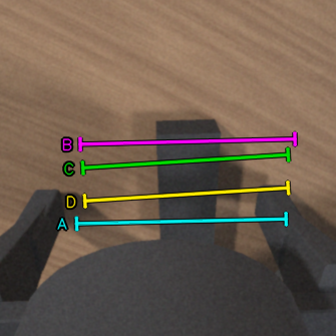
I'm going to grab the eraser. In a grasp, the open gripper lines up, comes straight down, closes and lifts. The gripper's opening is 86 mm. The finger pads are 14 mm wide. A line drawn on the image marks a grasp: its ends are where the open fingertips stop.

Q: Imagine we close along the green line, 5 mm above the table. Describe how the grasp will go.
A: It's held firmly, and lifts cleanly.
